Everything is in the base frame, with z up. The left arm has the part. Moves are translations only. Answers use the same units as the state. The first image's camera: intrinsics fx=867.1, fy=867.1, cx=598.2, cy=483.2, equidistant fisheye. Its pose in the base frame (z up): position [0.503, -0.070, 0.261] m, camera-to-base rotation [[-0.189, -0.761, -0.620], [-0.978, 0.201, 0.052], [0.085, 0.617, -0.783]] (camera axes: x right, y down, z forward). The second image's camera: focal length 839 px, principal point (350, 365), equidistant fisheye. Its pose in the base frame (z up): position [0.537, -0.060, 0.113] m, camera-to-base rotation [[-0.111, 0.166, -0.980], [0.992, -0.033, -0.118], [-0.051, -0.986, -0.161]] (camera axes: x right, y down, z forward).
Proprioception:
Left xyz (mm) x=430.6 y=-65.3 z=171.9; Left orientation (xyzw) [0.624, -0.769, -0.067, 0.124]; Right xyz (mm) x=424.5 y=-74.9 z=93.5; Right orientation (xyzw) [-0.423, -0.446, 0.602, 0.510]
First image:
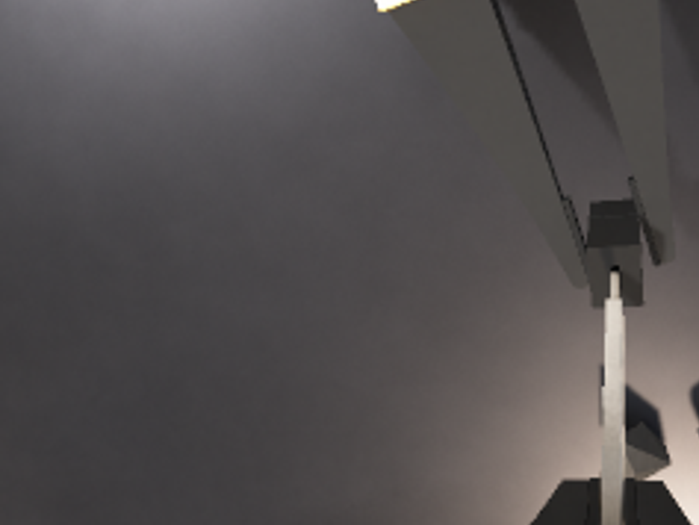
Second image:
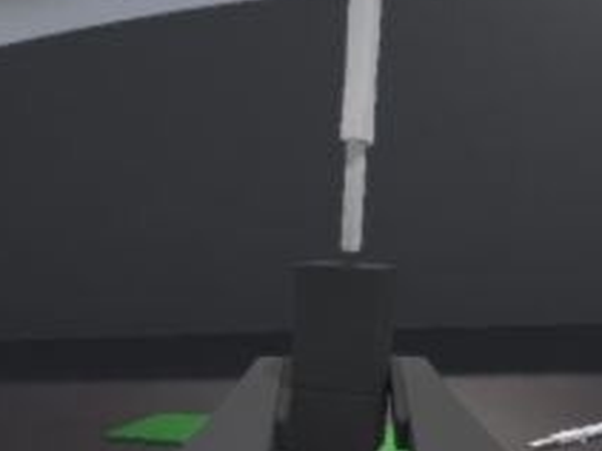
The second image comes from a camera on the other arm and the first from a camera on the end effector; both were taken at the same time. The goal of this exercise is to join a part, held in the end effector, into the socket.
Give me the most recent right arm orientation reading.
[-0.423, -0.446, 0.602, 0.510]

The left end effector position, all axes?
x=430.6 y=-65.3 z=171.9

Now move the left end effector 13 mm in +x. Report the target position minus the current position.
x=13.0 y=0.0 z=0.0
